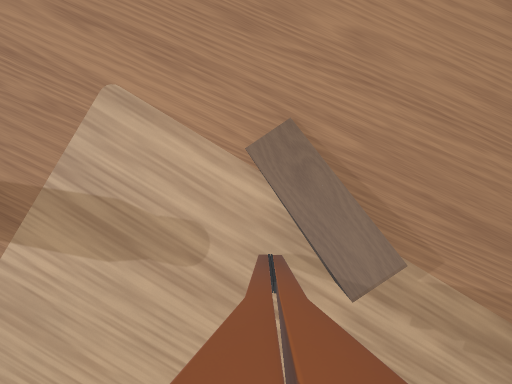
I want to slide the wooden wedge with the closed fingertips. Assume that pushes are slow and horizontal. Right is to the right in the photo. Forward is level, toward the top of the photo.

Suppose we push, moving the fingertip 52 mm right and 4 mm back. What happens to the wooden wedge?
It slides, and turns counterclockwise by about 15° (seen from above).

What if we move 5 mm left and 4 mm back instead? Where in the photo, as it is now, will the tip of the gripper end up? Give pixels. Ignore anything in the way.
[262, 263]

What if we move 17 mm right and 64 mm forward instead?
[294, 167]

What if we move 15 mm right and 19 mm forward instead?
[291, 232]

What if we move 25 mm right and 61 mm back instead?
[305, 344]

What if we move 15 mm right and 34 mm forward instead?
[291, 210]
